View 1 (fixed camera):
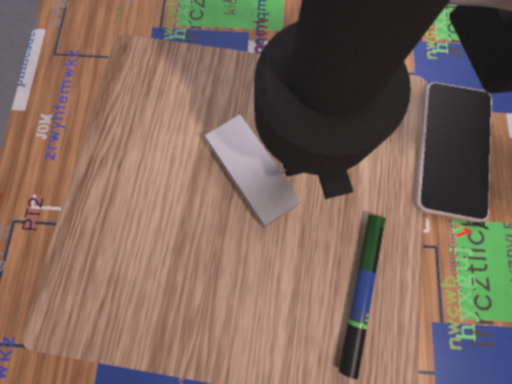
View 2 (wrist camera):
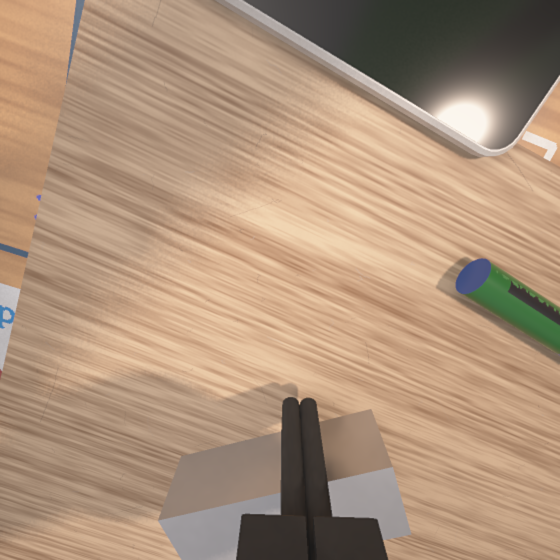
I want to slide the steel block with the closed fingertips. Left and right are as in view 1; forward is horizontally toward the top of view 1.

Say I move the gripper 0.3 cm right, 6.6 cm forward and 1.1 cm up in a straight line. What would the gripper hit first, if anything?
Nothing
